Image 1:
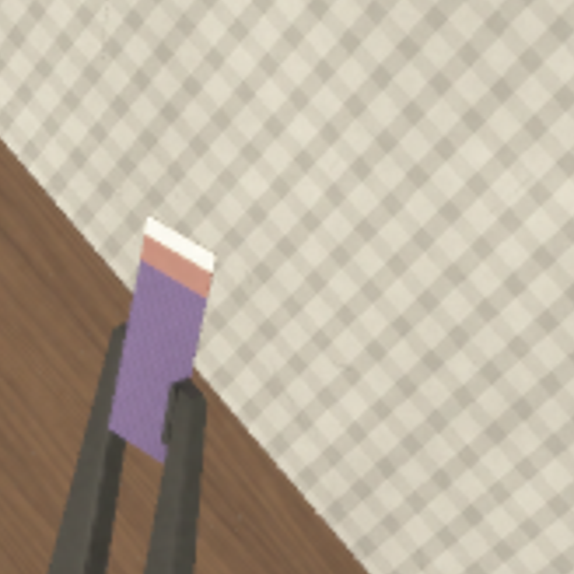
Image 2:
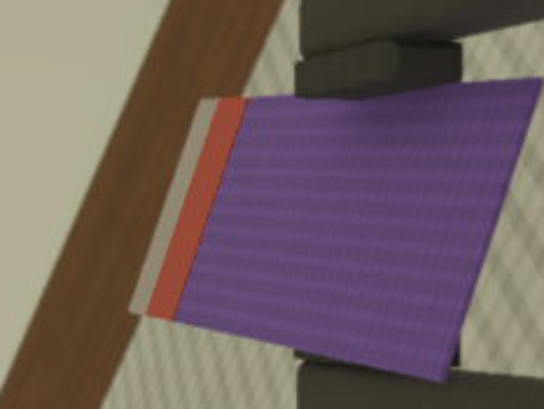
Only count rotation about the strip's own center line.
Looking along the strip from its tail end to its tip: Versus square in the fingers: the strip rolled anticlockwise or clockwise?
Clockwise
